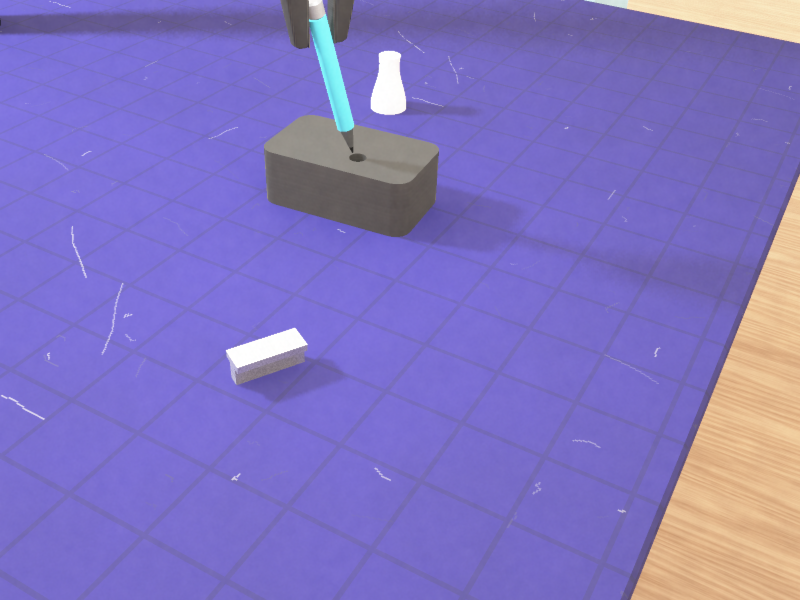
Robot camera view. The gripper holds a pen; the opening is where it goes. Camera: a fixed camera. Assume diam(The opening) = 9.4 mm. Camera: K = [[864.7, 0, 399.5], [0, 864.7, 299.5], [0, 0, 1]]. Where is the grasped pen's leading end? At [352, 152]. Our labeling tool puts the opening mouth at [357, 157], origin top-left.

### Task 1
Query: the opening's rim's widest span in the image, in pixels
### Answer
18 px

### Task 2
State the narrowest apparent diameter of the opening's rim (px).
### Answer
8 px

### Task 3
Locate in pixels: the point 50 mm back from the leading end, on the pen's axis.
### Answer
[330, 69]

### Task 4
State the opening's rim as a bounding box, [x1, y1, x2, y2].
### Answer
[348, 153, 366, 161]

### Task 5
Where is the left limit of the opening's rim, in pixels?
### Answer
[348, 157]

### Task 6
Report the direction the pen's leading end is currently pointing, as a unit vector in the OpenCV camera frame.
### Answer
[0.18, 0.71, 0.69]

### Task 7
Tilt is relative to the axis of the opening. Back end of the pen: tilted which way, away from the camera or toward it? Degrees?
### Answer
Toward the camera, 6.5°

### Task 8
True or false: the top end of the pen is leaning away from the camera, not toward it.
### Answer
False

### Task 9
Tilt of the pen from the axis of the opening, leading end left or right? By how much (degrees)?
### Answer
Right, 12.6°

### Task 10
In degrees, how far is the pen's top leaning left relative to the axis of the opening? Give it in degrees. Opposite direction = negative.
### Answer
12.6

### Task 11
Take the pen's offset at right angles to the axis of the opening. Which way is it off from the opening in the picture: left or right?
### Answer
Left

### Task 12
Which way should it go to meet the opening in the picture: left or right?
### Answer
Right
